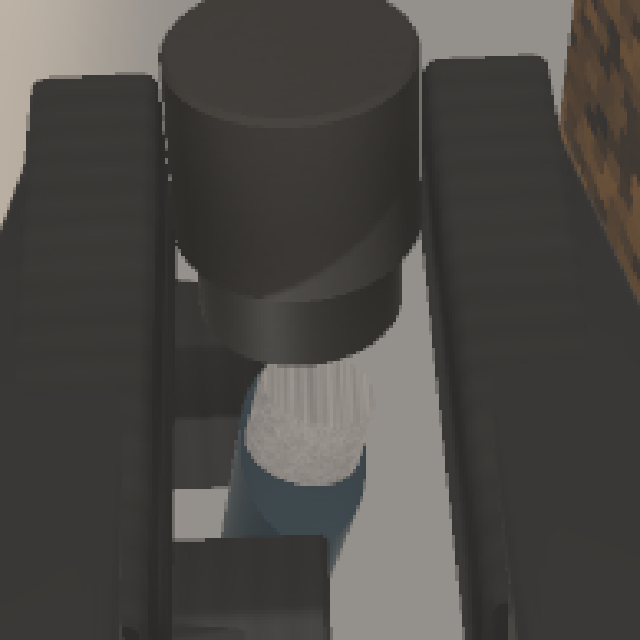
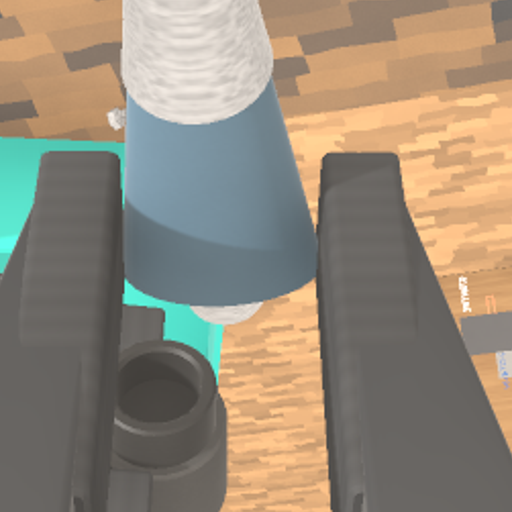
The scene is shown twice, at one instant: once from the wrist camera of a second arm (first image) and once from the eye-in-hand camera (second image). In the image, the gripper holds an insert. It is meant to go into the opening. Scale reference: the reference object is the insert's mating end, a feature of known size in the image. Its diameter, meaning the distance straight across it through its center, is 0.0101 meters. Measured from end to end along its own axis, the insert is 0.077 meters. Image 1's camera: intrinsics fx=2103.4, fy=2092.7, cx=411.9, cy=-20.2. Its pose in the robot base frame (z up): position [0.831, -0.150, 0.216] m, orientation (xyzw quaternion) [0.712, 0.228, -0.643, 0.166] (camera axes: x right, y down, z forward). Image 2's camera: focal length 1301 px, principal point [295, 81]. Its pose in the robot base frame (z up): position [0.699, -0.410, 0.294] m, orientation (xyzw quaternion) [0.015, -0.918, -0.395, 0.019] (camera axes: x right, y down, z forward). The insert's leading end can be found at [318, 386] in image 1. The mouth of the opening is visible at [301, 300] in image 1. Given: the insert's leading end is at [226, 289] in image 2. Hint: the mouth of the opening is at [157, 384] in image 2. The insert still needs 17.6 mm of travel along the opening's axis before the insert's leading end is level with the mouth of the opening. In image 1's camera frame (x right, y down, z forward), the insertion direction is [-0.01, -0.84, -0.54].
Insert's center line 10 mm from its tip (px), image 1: [294, 474]
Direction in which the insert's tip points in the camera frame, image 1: [0.23, -0.86, -0.46]
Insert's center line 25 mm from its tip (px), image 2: [212, 182]
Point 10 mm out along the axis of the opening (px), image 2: [155, 335]
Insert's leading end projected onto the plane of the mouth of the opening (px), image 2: [225, 378]
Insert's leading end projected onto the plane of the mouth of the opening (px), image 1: [311, 226]
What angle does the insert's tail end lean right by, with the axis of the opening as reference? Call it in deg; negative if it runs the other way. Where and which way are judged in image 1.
-13.8
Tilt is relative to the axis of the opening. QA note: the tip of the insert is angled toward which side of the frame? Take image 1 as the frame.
Right
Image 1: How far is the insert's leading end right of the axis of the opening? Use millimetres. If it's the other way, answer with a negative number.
1.0
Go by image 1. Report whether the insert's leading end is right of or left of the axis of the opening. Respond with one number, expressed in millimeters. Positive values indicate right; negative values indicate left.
1.0
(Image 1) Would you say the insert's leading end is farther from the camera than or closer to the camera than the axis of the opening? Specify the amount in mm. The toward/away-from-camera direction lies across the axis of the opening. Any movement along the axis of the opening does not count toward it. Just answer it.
8.9 mm farther
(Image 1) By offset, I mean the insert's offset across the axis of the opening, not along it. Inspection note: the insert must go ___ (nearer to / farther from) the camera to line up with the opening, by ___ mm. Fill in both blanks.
Nearer to, 8.9 mm
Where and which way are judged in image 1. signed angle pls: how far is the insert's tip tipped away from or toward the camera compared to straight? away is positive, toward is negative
+3.6°
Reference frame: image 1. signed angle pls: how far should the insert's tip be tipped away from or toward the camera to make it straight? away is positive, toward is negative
-3.6°
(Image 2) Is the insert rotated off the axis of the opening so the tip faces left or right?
Right
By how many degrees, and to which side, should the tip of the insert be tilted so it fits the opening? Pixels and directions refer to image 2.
4.2° to the left
